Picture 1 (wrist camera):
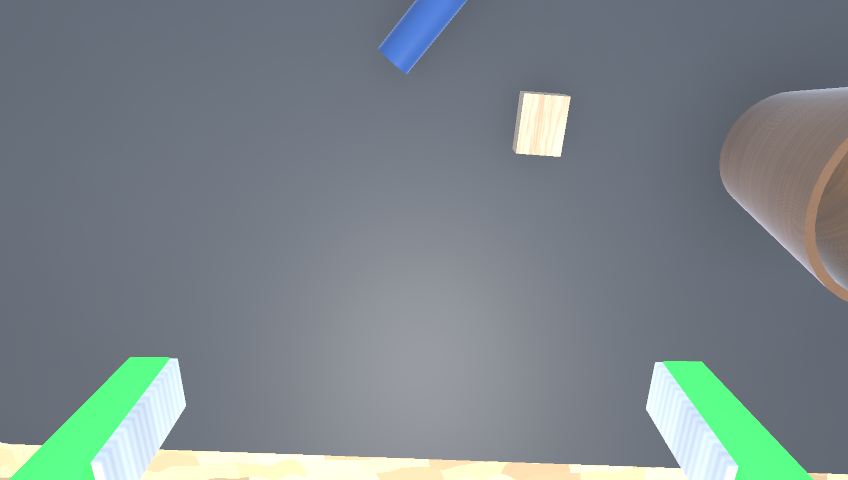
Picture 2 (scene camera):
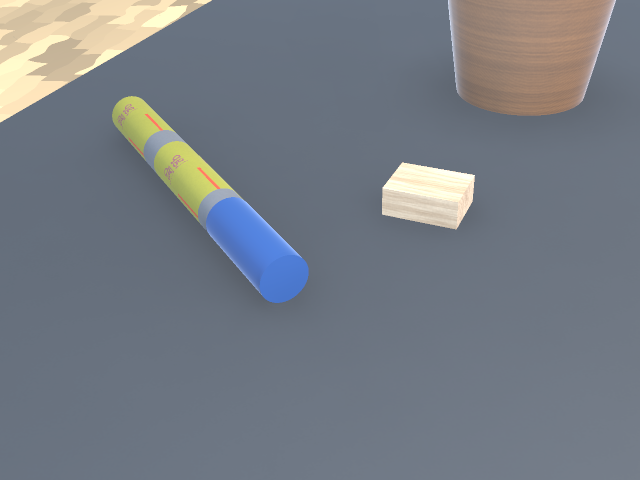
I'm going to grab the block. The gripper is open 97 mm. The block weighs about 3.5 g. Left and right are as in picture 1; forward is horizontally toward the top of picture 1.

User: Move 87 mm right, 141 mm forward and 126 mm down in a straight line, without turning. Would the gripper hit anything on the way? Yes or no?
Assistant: No
